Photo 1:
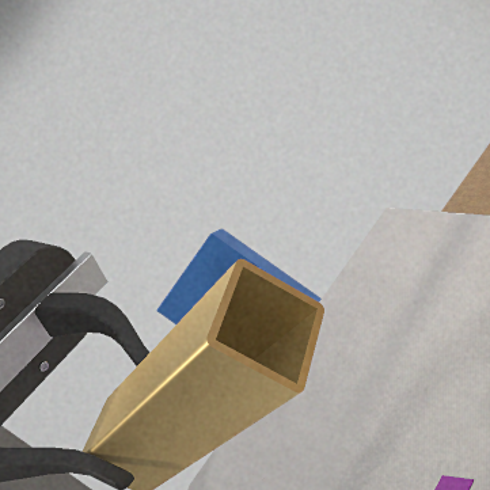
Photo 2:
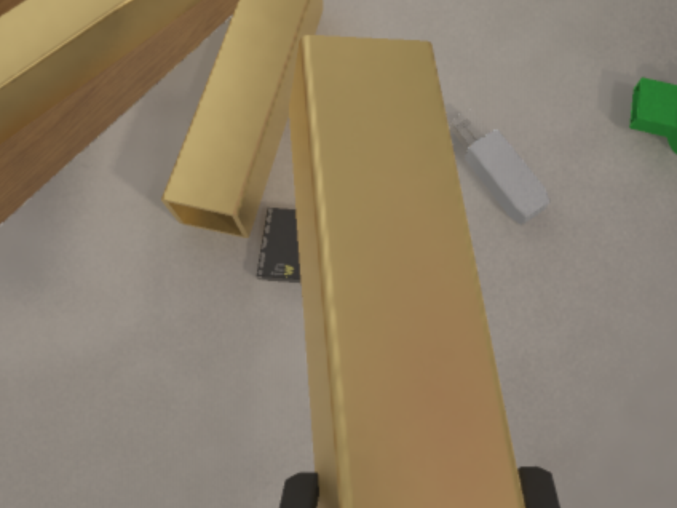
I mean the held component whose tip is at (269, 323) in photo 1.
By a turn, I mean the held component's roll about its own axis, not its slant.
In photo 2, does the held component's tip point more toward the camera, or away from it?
away

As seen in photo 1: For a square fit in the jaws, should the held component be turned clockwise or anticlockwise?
clockwise

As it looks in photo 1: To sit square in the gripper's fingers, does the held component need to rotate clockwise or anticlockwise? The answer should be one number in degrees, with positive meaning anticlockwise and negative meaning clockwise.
-14.6

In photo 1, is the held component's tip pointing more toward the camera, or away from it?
toward
